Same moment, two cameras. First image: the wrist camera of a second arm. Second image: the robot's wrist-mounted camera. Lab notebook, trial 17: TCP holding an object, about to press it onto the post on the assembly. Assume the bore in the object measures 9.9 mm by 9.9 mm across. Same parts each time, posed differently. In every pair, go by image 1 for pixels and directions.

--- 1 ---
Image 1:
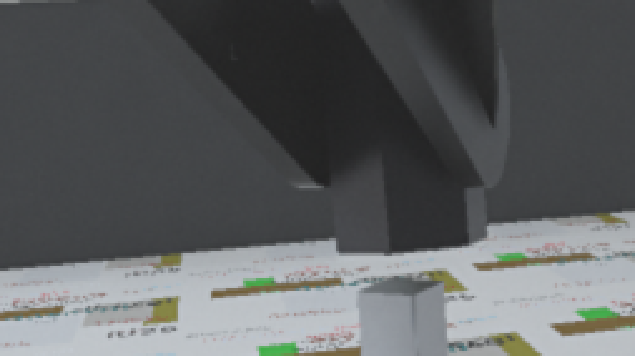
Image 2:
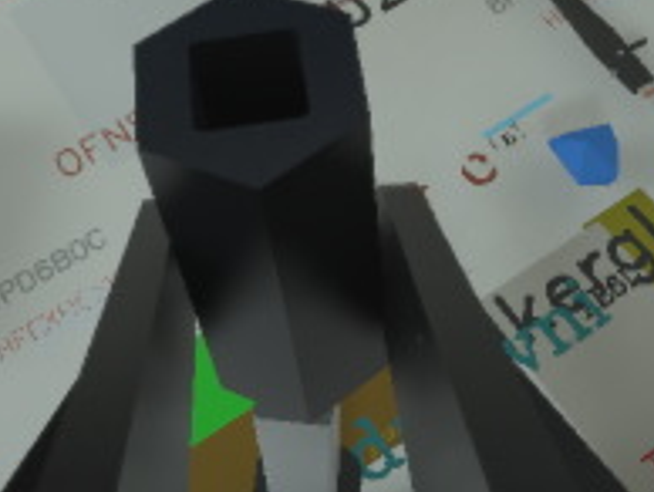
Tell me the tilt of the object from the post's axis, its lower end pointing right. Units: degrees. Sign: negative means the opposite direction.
1
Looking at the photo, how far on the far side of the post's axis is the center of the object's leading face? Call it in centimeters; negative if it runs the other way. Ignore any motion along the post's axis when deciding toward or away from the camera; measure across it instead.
0.38
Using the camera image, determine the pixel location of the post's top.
(400, 286)
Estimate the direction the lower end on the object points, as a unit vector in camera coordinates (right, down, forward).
[0.08, 0.99, 0.11]
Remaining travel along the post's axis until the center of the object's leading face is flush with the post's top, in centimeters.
0.49 cm

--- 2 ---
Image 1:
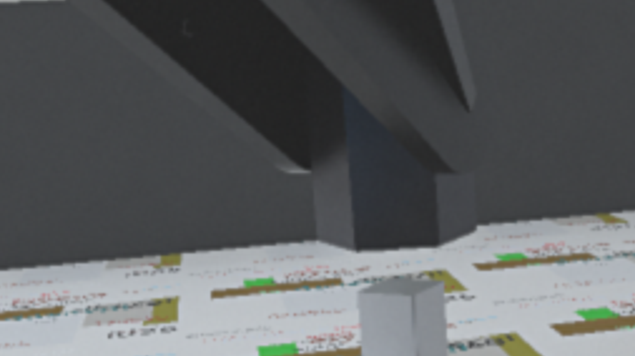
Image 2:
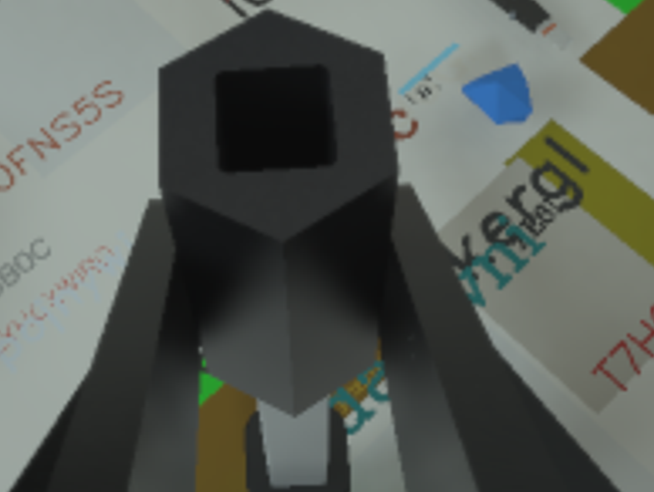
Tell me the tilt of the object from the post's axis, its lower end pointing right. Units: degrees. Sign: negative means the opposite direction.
0
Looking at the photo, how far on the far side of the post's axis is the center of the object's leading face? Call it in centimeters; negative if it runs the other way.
0.00
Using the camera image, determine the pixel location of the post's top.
(400, 286)
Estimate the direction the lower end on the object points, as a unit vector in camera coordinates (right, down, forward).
[0.05, 0.98, 0.21]
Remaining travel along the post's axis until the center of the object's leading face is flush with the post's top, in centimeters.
0.71 cm

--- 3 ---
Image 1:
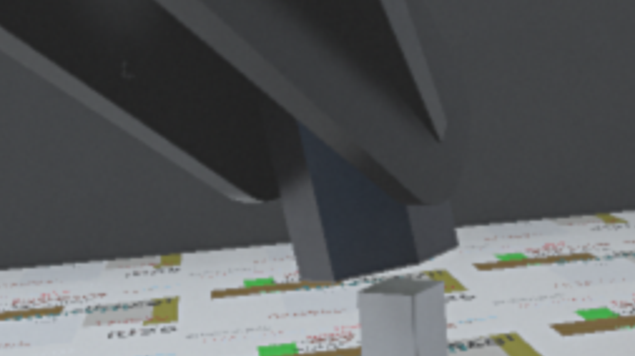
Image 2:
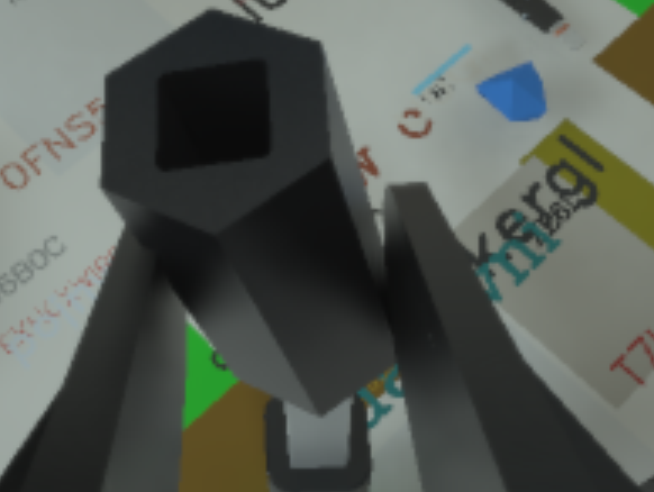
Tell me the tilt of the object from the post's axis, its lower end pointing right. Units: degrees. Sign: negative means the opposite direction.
9
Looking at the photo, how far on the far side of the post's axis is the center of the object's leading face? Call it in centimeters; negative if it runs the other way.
-0.38
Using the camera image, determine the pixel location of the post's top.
(400, 286)
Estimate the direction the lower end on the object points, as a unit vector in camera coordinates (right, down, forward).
[0.21, 0.97, 0.14]
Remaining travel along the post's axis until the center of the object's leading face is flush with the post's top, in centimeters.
0.42 cm

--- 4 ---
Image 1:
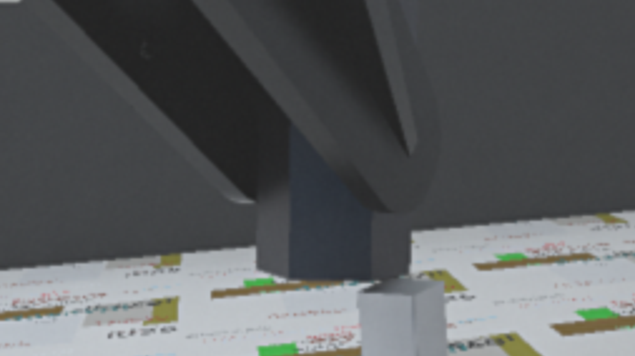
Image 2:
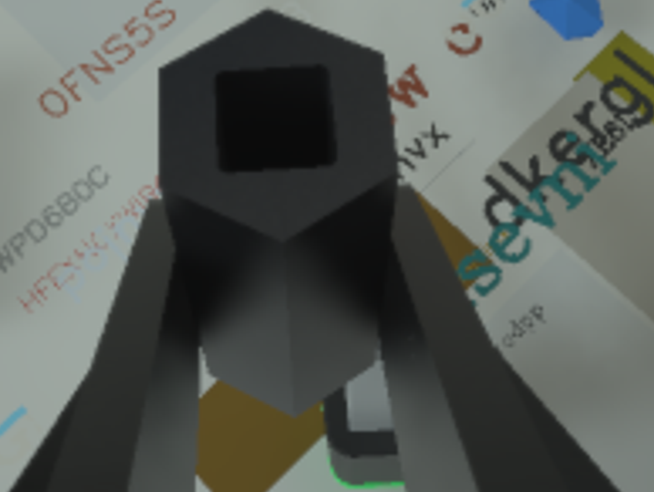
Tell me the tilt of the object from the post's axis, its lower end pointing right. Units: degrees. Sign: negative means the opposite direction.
-5
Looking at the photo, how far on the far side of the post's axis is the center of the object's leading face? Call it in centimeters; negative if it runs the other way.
0.60
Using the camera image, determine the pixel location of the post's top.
(400, 286)
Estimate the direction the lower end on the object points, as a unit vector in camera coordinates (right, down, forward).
[-0.03, 0.99, 0.13]
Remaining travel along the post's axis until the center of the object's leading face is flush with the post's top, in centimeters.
0.14 cm

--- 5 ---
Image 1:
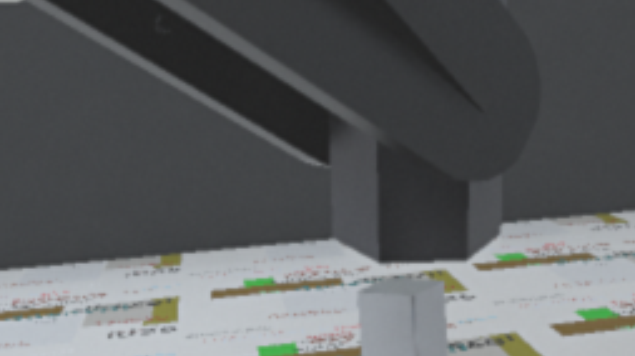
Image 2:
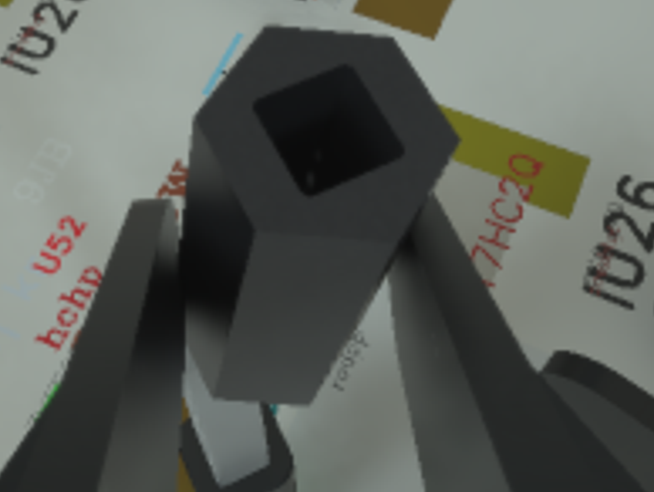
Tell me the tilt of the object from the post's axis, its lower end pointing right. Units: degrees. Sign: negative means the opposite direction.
-3
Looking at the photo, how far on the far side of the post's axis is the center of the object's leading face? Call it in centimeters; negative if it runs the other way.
-0.83
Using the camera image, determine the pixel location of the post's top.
(400, 286)
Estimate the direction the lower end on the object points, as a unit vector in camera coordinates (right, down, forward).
[-0.01, 0.93, 0.36]
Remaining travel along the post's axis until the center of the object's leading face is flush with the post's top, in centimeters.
0.83 cm

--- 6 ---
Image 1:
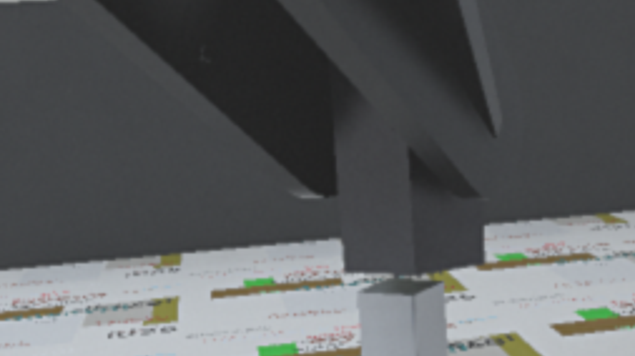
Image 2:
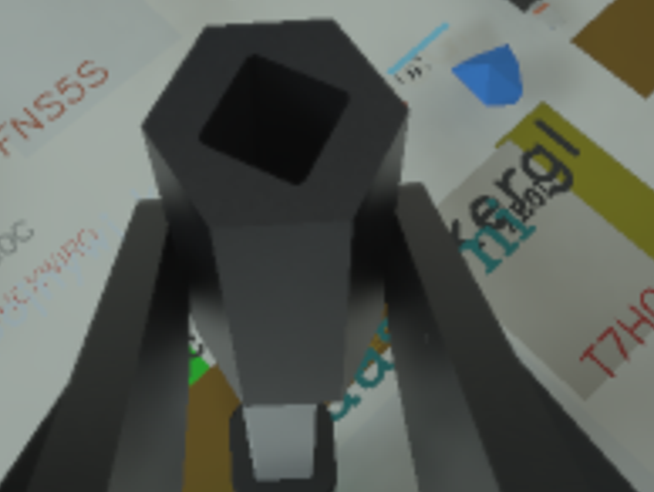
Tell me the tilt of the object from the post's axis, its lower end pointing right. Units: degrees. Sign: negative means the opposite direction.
0
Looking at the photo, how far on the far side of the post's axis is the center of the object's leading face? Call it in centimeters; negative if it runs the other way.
0.05
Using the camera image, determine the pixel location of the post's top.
(400, 286)
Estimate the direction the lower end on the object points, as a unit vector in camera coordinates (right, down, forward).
[0.05, 0.98, 0.18]
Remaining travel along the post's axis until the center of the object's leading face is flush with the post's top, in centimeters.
0.32 cm
